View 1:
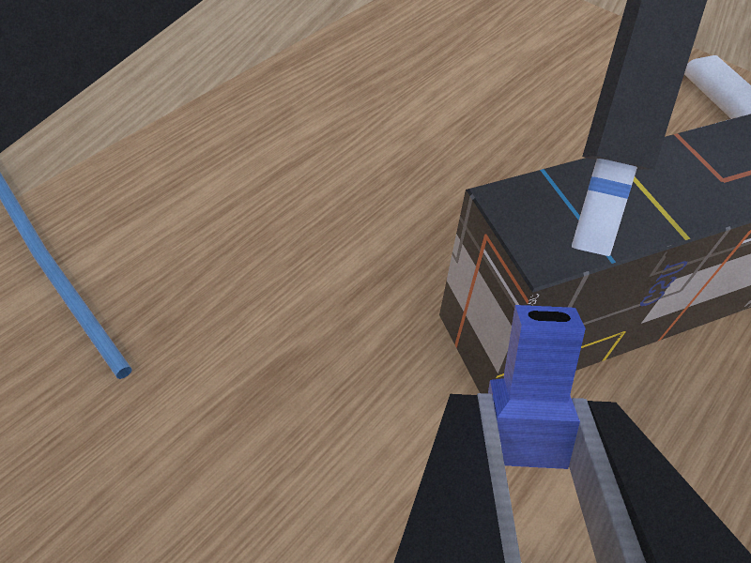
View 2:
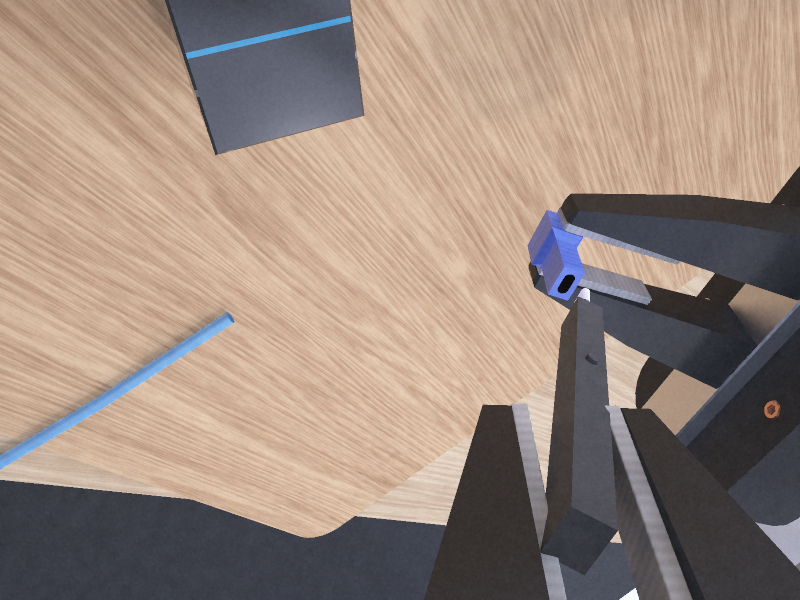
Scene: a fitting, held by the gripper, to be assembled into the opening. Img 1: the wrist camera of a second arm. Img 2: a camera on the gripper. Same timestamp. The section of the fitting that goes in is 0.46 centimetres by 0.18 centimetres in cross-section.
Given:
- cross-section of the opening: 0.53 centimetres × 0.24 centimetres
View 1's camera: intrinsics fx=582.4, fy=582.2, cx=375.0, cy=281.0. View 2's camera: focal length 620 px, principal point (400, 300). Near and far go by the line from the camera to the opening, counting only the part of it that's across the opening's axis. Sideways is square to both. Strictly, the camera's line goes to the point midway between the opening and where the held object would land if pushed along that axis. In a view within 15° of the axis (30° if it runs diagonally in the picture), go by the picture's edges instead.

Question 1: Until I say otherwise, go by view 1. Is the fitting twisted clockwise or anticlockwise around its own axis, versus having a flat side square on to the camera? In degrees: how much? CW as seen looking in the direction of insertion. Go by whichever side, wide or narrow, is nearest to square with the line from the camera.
Anticlockwise, 20.2°
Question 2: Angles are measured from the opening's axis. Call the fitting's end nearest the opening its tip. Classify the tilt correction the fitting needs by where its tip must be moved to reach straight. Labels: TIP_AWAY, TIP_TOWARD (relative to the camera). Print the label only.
TIP_AWAY
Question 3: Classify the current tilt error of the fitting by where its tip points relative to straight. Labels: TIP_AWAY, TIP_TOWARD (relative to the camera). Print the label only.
TIP_TOWARD
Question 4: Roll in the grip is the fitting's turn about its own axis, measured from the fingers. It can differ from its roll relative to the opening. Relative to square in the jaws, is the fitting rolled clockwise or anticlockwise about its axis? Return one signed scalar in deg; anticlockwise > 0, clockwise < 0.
-21.3
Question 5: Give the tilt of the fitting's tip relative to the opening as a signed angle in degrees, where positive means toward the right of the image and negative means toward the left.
-4.5°
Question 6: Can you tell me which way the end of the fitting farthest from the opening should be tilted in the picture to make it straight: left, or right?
Left
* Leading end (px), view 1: (590, 251)
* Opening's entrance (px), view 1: (549, 316)
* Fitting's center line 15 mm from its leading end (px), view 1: (628, 124)
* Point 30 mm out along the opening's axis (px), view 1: (597, 65)
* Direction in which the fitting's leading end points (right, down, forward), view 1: [-0.22, 0.96, 0.19]
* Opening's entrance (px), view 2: (566, 284)
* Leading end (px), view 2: (581, 297)
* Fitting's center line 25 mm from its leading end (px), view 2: (581, 347)
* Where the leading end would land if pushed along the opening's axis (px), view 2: (573, 272)
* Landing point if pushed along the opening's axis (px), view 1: (575, 317)
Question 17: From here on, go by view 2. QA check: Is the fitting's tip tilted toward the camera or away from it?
The tip is tilted 19.4° away from the camera.
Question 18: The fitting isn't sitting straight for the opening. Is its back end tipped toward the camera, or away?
Toward
